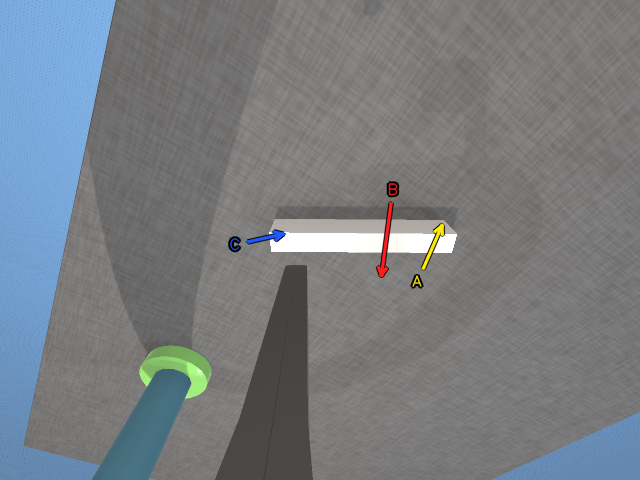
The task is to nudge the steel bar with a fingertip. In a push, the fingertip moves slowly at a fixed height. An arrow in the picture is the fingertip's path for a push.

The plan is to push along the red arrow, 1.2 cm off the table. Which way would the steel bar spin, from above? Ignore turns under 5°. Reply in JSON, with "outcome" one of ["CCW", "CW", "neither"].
{"outcome": "CW"}
